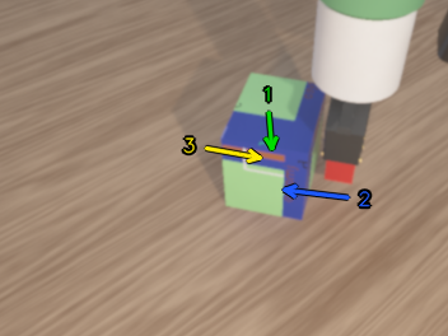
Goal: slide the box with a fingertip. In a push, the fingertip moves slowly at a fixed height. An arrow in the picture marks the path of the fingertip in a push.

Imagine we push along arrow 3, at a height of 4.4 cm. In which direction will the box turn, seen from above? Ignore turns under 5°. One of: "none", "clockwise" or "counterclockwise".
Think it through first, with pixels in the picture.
The push goes from (206, 148) to (259, 157).
In the picture, it goes mostly right.
The center of mass is at (276, 145). Projected to the push's height, it's at (276, 140).
The push's line passes below the center of mass.
Pushing right, below the center of mass, turns it counterclockwise.
Answer: counterclockwise
